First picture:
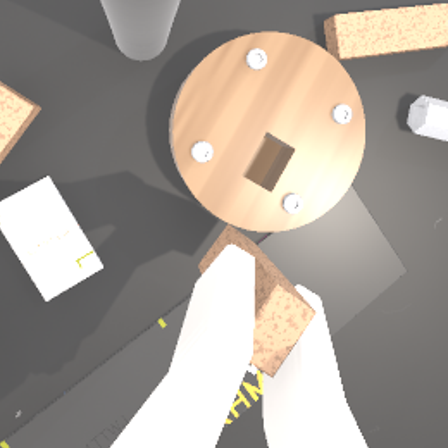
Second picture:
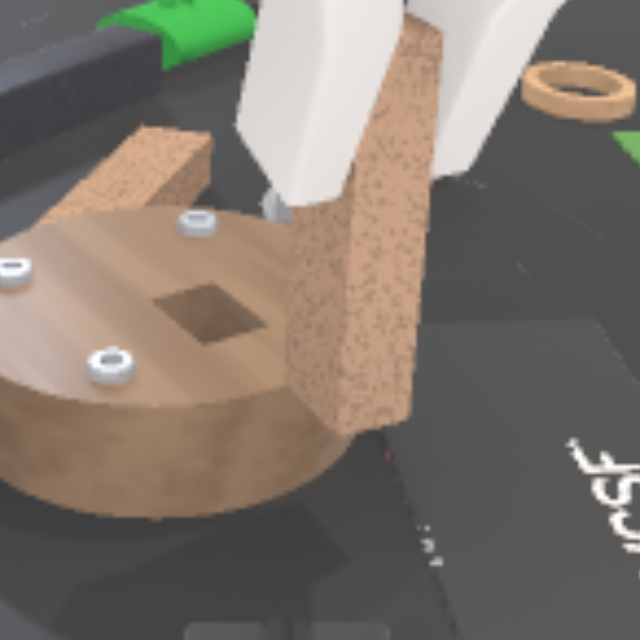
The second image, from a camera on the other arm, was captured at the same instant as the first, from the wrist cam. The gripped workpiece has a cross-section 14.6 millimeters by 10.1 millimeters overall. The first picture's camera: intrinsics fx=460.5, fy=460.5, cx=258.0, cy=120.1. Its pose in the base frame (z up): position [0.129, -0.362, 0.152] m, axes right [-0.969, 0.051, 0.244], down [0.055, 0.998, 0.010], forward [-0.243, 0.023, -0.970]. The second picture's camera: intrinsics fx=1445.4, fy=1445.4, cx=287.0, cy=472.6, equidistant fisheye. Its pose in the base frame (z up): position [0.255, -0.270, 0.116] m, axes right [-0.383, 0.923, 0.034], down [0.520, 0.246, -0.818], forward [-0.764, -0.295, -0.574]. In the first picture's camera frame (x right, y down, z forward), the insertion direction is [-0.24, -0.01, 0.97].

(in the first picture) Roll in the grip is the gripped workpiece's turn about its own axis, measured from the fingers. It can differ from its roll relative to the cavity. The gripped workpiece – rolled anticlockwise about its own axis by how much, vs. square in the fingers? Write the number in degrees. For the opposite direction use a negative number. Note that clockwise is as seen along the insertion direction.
-4
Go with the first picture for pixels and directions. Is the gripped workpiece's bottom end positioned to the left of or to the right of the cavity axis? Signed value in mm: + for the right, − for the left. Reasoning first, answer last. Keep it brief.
Tip at [226, 253], cavity at [269, 162]
Gap along the axis ≈ 0.4 mm
Pushed straight in, it lands at [226, 253]
Its miss has a component of 42.9 px to the left
Scale that way ≈ 3.27 px/mm
Offset = 42.9 / 3.27 = 13.1 mm
Final answer: -13.1
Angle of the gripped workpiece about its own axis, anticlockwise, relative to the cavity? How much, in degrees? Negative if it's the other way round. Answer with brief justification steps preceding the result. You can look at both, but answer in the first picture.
Across its tip, its midline runs from [212, 272] to [240, 234]
Matched to the cavity, that would run from [214, 274] to [238, 232]
So it's rolled about 7° clockwise
Final answer: -7
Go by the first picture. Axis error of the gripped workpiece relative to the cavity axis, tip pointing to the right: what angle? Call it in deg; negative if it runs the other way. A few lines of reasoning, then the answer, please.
Tip at [226, 253]
50 mm back along its center line: [274, 330]
If it were straight, that would be at [273, 329]
The difference has a component of 1.3 px to the right
At about 5.11 px/mm, that's 1.3 / 5.11 = 0.3 mm
Its rear end leans asin(0.3 / 50) = 0° that way
Final answer: 0
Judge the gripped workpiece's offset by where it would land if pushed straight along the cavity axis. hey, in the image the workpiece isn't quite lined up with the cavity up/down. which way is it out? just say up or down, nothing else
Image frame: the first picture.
down
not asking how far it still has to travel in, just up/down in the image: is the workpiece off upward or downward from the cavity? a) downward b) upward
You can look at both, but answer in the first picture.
a
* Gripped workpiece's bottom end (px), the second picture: [344, 402]
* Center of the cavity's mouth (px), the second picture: [208, 312]
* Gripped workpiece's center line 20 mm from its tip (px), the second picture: [354, 261]
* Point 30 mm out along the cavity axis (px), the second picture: [210, 113]
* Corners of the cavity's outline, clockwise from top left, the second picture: [149, 300], [213, 282], [270, 326], [203, 345]
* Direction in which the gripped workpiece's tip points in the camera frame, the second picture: [-0.04, 0.82, 0.57]
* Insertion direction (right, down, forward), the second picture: [-0.03, 0.82, 0.57]
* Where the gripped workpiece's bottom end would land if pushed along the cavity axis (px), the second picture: [344, 405]
